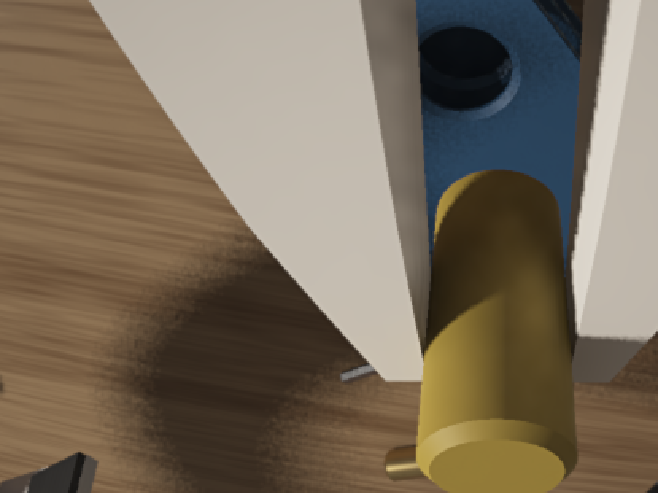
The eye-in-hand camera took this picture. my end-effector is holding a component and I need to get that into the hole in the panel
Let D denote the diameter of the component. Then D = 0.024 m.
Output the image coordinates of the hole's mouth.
[461, 73]
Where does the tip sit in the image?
[498, 210]
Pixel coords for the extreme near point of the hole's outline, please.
[462, 29]
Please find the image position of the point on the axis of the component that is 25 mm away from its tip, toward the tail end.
[497, 307]
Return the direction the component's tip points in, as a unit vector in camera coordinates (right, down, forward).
[0.01, -0.78, 0.63]
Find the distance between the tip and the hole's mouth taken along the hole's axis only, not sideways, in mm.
44
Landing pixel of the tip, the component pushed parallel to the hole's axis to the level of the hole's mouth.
[499, 90]
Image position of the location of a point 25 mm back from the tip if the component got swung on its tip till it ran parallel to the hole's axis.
[497, 307]
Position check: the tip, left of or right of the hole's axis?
right
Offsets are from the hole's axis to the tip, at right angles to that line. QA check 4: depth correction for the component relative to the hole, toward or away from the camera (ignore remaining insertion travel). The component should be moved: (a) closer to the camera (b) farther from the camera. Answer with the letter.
a
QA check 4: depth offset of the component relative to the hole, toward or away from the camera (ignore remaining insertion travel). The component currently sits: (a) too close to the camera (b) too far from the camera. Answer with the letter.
b
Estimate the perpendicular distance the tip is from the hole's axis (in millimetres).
10
